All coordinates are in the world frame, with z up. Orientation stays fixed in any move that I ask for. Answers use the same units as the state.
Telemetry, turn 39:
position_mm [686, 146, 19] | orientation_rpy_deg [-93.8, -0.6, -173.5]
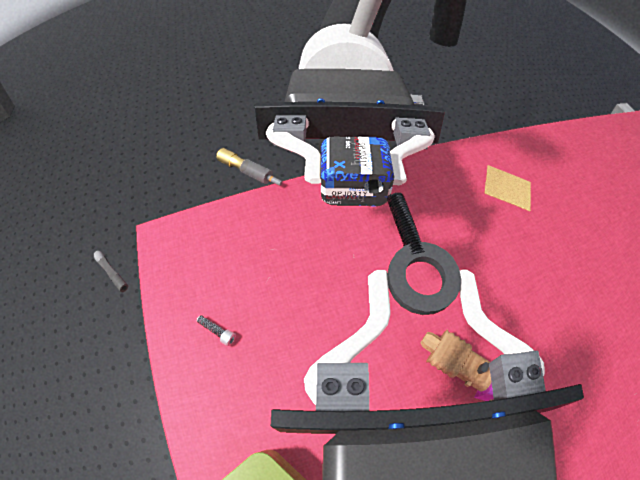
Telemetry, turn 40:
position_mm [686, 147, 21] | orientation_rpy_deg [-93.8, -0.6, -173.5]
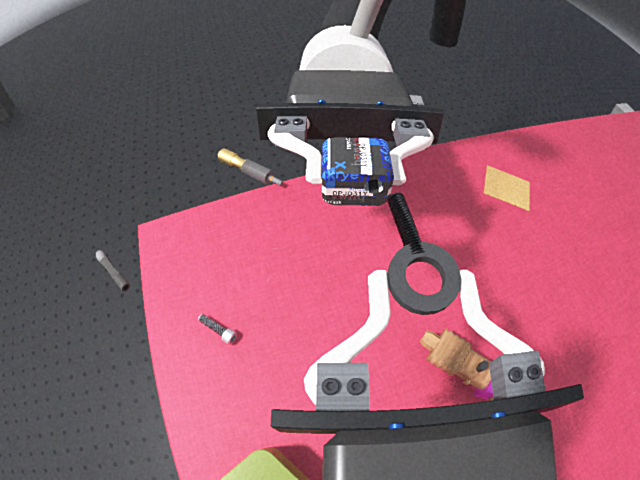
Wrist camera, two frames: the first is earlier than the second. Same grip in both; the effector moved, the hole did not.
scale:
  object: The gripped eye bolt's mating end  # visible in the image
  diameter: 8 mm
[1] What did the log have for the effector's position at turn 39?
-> [686, 146, 19]
